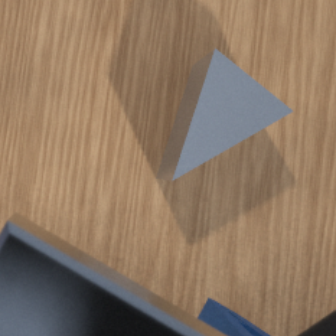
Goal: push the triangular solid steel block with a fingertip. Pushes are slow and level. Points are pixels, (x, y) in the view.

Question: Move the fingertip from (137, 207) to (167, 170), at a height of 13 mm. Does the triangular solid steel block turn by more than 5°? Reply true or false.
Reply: false
